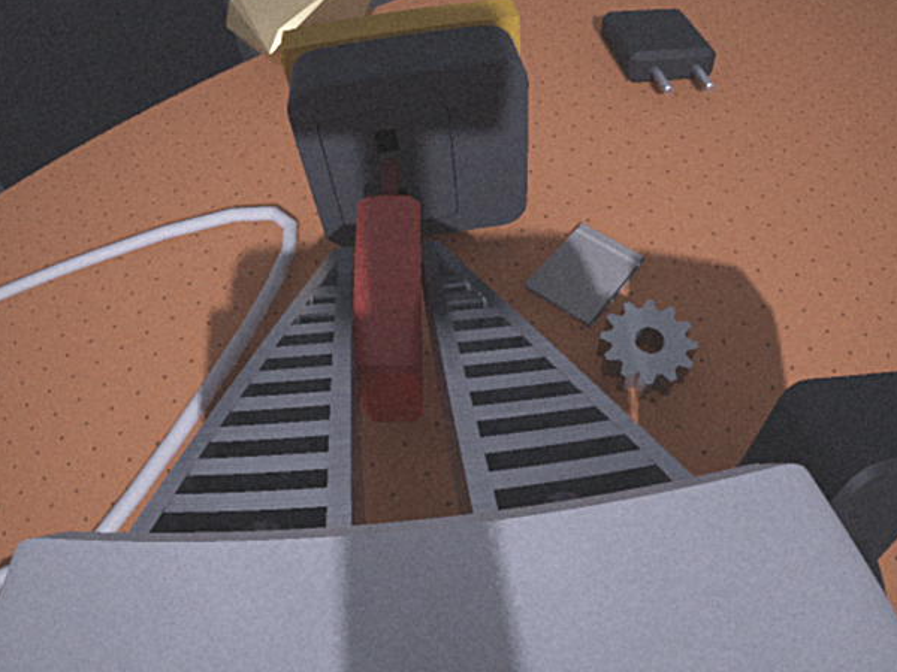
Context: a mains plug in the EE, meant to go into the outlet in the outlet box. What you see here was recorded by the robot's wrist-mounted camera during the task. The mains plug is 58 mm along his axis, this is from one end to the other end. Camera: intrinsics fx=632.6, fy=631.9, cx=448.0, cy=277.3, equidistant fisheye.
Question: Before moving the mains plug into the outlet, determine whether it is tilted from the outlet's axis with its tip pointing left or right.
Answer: right
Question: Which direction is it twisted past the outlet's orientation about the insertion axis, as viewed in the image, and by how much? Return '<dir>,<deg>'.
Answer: clockwise,5
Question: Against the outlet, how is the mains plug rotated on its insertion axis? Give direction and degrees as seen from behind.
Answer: Clockwise 5°
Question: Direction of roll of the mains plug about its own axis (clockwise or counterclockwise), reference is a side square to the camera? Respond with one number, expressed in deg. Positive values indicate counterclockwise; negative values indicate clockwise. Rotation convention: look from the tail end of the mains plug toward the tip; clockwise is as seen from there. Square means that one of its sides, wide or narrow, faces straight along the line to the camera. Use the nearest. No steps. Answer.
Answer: 3
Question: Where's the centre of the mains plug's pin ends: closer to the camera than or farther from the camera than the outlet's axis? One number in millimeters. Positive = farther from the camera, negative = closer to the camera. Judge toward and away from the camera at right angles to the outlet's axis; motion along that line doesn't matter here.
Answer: 0
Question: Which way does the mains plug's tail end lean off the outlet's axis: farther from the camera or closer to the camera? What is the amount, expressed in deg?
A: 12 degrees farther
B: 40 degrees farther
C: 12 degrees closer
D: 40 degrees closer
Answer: A
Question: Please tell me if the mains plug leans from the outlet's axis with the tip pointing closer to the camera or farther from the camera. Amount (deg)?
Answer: closer, 12 degrees
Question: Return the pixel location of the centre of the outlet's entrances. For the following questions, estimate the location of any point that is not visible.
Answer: (392, 172)
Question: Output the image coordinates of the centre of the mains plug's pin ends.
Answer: (392, 190)
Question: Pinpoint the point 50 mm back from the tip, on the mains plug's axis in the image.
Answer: (391, 367)
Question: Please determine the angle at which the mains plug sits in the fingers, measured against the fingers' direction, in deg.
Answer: 32 degrees
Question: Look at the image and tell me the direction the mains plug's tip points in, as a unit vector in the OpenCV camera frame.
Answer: [-0.03, -0.89, 0.46]
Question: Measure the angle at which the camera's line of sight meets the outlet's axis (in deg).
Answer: 41 degrees
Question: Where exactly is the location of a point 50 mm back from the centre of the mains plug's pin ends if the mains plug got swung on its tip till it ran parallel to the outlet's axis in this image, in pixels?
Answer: (407, 346)
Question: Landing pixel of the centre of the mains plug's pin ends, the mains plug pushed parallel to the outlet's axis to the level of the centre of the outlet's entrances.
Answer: (390, 171)
